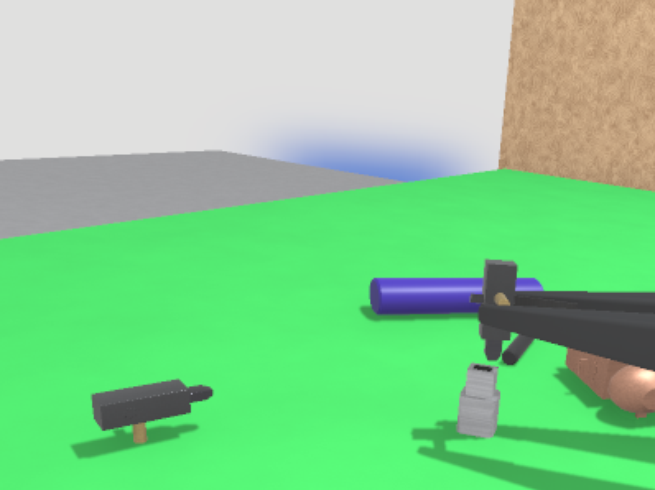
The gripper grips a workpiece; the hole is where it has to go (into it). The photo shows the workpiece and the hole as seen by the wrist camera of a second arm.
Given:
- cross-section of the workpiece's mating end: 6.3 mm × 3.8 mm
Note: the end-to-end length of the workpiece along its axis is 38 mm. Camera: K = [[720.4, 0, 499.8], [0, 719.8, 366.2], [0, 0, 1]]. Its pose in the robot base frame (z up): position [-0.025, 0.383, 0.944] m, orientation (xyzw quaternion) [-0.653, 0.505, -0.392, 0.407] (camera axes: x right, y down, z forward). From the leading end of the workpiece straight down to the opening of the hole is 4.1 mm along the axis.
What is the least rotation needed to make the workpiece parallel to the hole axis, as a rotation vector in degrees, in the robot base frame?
[1, -3, 0]
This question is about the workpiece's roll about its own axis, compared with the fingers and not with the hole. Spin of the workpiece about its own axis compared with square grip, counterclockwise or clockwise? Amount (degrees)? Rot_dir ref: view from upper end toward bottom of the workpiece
Hard to tell from this view: probably between 7.0° clockwise and 40.0° counterclockwise. A closer look or another angle would help.
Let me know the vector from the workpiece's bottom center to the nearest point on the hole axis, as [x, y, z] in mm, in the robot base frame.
[0.4, 3.3, 0.0]
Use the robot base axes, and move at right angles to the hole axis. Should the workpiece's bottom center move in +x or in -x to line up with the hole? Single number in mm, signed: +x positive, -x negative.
0
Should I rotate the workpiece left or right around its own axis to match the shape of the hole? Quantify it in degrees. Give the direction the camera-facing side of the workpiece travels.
Can't tell exactly from this view: probably between 46.0° left and 2.0° right. I'd look again from closer, or from another side.
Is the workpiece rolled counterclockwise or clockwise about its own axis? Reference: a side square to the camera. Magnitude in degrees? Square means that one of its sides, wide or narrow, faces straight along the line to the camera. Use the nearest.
Hard to tell from this view: probably between 7.0° clockwise and 40.0° counterclockwise. A closer look or another angle would help.
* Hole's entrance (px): [482, 368]
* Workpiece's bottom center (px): [491, 360]
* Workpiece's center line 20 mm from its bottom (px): [496, 310]
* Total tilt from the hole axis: 3.0°
